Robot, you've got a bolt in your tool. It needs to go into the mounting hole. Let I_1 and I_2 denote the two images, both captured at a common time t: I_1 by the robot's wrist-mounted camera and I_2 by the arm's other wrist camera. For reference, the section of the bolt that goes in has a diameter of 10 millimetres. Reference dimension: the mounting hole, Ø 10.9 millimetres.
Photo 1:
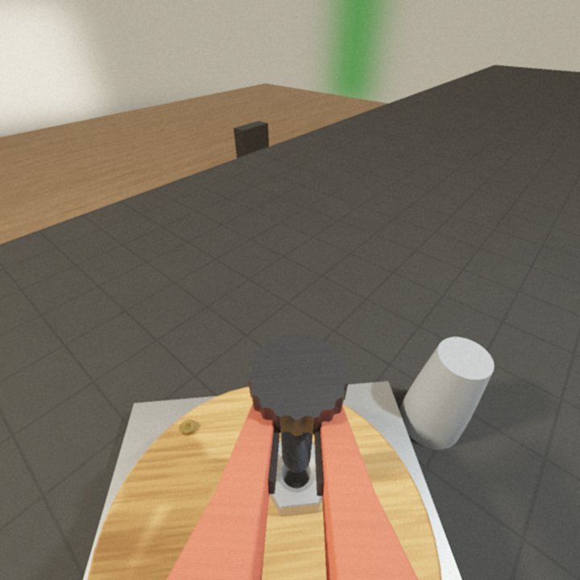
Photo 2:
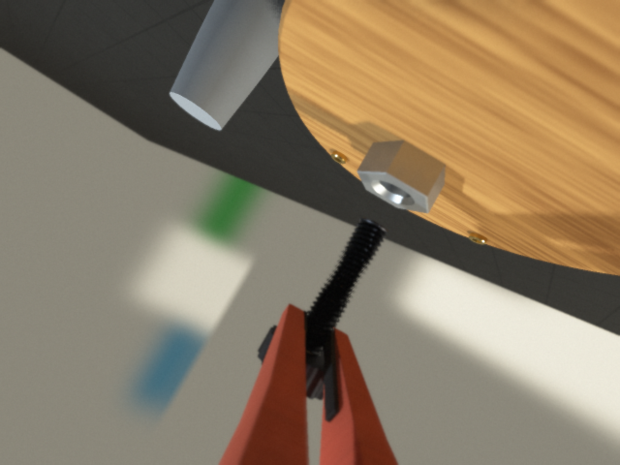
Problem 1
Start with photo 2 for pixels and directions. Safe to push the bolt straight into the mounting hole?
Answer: Yes. It's lined up and straight, so slide it straight in.
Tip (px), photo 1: [296, 457]
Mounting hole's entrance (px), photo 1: [296, 469]
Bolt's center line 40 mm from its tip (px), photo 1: [297, 393]
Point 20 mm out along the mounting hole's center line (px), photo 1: [296, 446]
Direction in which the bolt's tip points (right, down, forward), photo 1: [0.01, 0.75, 0.66]
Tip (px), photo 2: [374, 224]
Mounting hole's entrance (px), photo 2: [392, 193]
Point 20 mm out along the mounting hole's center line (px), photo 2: [360, 249]
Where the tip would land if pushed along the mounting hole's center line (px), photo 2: [392, 193]
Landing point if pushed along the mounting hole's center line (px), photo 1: [296, 470]
